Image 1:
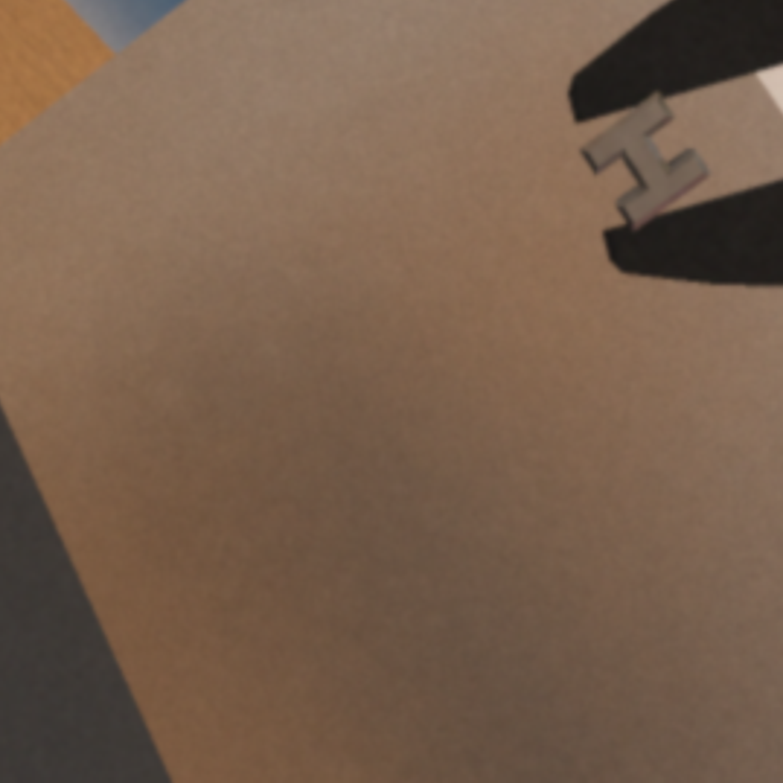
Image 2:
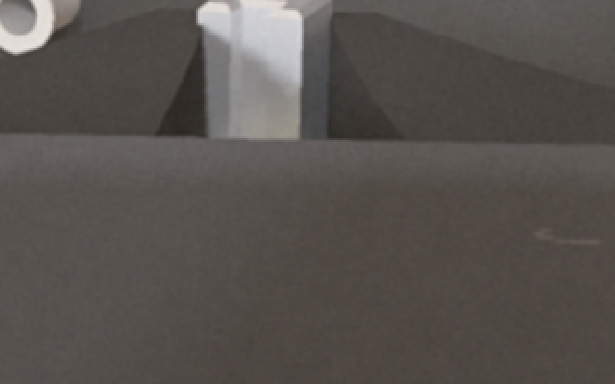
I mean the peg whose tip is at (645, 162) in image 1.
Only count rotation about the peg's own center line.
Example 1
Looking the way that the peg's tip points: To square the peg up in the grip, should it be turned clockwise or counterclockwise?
Counterclockwise
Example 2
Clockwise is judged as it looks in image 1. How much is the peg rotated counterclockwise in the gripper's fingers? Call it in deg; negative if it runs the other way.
20
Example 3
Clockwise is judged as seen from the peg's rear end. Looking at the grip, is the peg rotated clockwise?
Yes
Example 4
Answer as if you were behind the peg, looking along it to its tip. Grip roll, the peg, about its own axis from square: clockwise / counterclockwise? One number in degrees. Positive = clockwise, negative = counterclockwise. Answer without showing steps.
20
